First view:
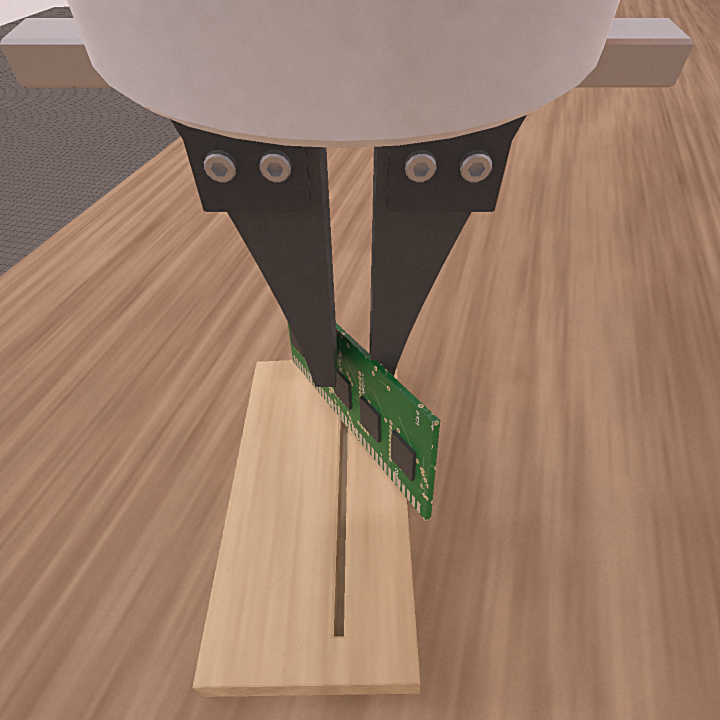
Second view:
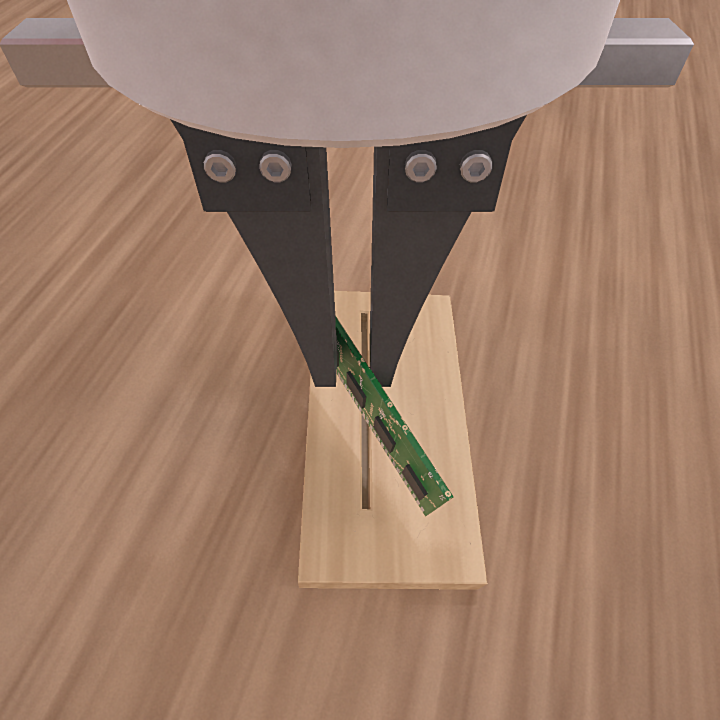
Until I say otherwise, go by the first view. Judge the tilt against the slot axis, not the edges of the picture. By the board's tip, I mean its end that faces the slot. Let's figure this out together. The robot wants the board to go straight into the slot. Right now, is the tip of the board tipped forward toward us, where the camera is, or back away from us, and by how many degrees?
Forward toward us, 8.9 degrees.
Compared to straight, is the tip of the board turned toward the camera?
Yes
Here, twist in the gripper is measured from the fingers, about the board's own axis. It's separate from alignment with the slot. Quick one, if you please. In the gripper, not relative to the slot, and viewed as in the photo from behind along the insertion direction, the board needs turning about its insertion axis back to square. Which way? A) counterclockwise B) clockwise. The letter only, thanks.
B
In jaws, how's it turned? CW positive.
-30.9°
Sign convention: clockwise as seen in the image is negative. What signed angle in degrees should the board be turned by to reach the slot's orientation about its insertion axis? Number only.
-31.3
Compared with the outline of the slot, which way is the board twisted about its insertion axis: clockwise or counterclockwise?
It's twisted counterclockwise.
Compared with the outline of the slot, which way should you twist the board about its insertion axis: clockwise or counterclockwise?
Twist it clockwise.
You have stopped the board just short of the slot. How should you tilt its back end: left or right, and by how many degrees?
Left, 3.6°
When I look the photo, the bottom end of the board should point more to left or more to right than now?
right
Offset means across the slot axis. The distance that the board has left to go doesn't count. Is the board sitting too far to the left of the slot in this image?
No
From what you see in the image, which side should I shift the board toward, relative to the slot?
The left
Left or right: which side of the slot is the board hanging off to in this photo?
right
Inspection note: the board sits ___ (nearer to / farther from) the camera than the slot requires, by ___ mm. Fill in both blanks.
Farther from, 11 mm
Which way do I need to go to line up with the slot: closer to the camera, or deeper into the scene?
Closer to the camera.
